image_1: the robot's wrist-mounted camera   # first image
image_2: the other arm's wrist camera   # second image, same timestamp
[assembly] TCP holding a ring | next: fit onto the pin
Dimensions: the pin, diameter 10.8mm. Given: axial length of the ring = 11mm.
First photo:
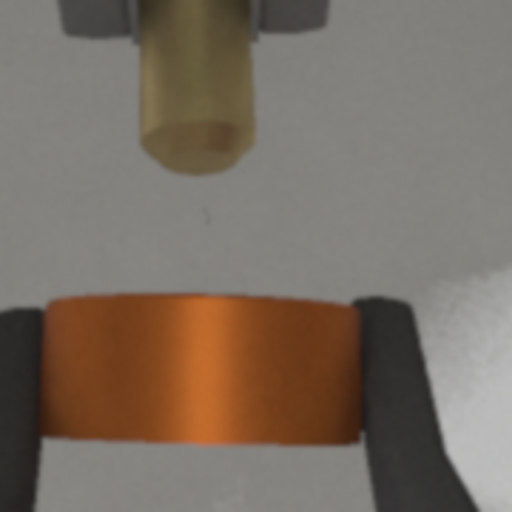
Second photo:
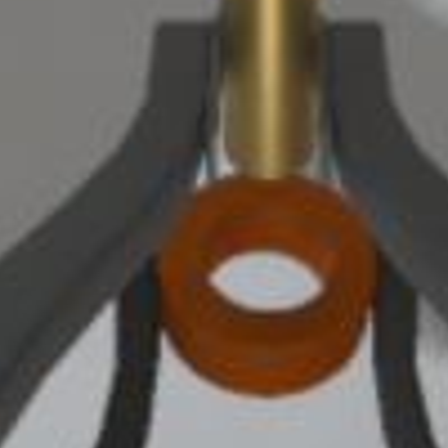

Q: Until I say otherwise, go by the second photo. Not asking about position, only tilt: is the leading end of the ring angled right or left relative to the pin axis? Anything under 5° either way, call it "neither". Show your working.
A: Leading end at (268, 254)
10 mm back along its center line: (264, 300)
If it were straight, that would be at (268, 311)
The difference has a component of 4.0 px left
At about 7.94 px/mm, that's 4.0 / 7.94 = 0.5 mm
Its rear end leans asin(0.5 / 10) = 3° that way, so its leading end points right
So: neither
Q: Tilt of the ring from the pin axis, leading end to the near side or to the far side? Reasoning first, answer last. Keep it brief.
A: Leading end at (268, 254)
10 mm back along its center line: (264, 300)
If it were straight, that would be at (268, 311)
The difference has a component of 10.2 px to the far side
At about 5.85 px/mm, that's 10.2 / 5.85 = 1.7 mm
Its rear end leans asin(1.7 / 10) = 10° that way, so its leading end points to the near side
So: near side
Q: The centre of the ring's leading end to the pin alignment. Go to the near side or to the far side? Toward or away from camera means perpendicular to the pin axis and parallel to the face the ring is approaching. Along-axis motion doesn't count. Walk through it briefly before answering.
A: The second photo: leading end at (268, 254), pin at (268, 160)
The first photo: leading end at (202, 306), pin at (198, 163)
Let g be the gap along the axis, d the offset away from the second photo's camera, and s the offset to the right in the second photo
s ≈ -0.1 mm
In the second photo it looks 11.4 mm out along the axis: 0.75 g - 0.66 d = 11.4
In the first photo it looks 12.1 mm out along the axis: 0.94 g + 0.34 d = 12.1
Solving: g = 13.6 mm, d = -1.9 mm
So: far side
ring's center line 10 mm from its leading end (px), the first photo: (199, 429)
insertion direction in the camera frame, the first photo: [-0.03, -0.88, 0.47]
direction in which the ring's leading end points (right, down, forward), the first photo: [0.02, -0.95, 0.31]
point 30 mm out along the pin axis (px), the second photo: (268, 336)
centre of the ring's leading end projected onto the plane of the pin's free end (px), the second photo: (268, 171)
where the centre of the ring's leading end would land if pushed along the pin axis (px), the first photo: (198, 156)
